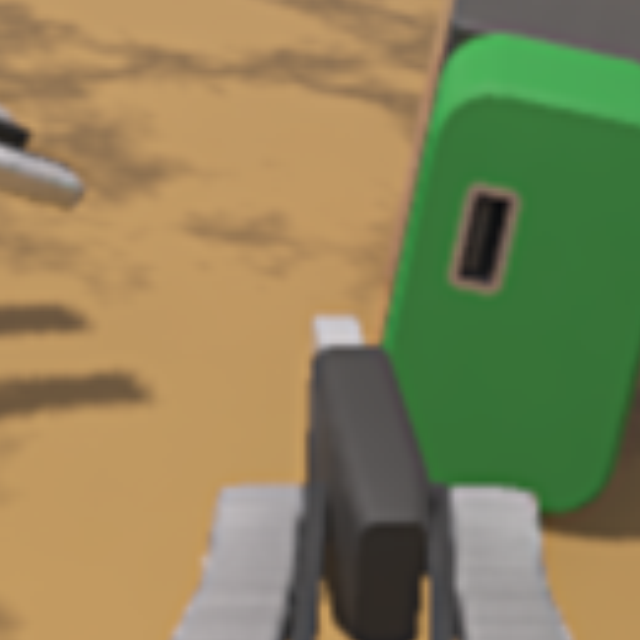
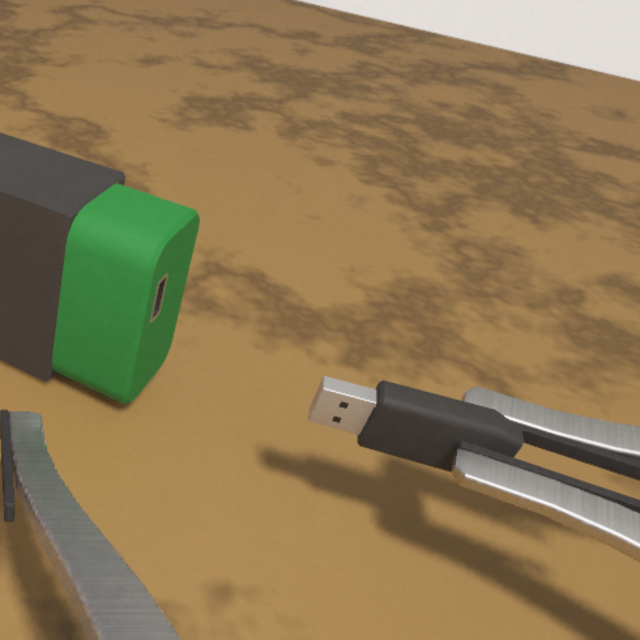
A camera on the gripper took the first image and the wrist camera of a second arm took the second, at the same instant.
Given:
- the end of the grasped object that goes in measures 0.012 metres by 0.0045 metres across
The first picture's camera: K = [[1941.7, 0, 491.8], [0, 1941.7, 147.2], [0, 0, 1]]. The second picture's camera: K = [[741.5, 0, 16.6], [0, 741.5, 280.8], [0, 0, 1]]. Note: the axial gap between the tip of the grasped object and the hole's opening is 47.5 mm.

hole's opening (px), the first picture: (484,239)
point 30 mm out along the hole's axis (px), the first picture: (473,329)
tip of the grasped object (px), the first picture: (331,367)
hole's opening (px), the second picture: (158,298)
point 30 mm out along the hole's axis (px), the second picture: (263,339)
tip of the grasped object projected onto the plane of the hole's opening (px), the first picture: (374,217)
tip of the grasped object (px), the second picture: (315,398)
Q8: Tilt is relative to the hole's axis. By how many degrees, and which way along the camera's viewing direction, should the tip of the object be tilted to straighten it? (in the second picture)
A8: 11.4° away from the camera
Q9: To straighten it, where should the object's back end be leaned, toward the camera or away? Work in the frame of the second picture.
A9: It should be leaned toward the camera.
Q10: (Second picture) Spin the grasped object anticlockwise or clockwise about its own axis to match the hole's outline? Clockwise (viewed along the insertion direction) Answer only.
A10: clockwise
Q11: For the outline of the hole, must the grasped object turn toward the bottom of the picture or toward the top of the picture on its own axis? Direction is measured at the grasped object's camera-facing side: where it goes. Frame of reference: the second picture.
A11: up
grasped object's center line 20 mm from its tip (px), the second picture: (404,422)
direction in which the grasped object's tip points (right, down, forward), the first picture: [-0.20, -0.35, 0.92]
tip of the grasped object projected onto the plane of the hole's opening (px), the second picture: (136,323)
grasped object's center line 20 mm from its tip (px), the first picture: (356,461)
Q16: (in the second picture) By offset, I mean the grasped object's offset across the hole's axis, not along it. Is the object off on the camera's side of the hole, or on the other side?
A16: the camera's side
